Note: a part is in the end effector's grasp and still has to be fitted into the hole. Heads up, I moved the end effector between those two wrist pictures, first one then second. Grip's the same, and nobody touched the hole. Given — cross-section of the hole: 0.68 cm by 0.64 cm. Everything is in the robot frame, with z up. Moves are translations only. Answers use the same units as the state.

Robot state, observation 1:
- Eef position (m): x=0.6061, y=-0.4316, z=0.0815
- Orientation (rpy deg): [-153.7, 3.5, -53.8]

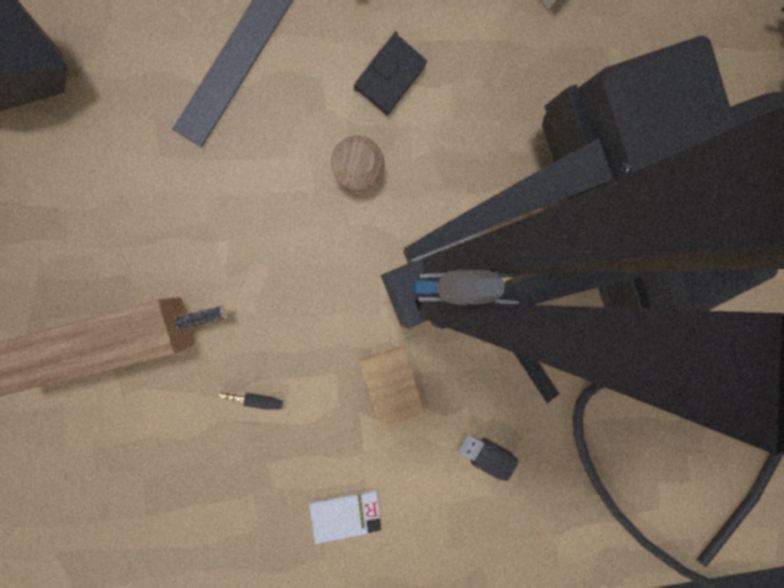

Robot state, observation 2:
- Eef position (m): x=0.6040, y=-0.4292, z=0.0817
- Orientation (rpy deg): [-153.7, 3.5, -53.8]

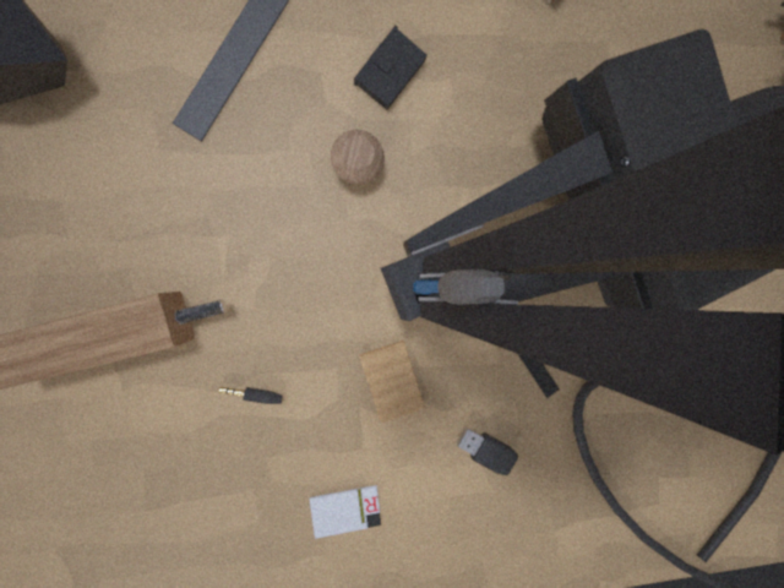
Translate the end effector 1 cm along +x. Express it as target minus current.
x=0.0100, y=0.0000, z=0.0000

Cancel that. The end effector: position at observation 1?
x=0.6061, y=-0.4316, z=0.0815

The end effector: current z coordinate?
0.0817 m
